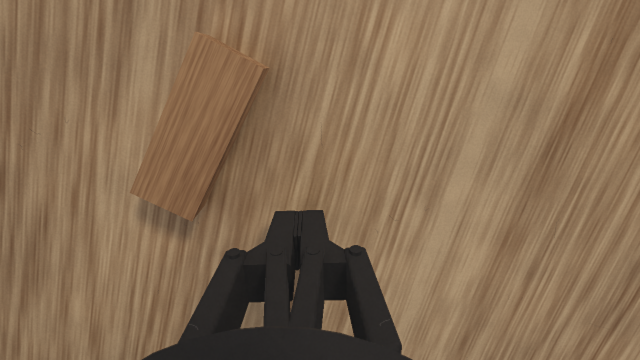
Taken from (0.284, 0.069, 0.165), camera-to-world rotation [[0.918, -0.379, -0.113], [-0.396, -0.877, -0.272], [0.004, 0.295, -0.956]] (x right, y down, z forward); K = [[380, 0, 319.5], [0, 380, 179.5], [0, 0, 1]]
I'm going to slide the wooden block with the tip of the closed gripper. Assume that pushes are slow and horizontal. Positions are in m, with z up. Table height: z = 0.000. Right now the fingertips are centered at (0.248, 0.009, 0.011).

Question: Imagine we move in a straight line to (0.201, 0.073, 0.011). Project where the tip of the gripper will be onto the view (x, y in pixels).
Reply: (131, 137)

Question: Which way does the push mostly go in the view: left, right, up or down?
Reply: left

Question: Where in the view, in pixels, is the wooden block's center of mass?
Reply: (200, 129)

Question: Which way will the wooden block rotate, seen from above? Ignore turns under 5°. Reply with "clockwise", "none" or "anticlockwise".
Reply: clockwise
